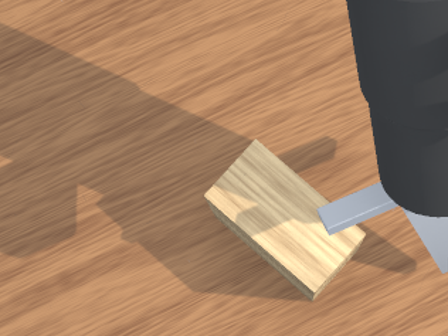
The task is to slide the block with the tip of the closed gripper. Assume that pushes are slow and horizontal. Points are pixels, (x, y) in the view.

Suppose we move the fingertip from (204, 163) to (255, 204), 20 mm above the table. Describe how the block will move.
It slides along with almost no turn.
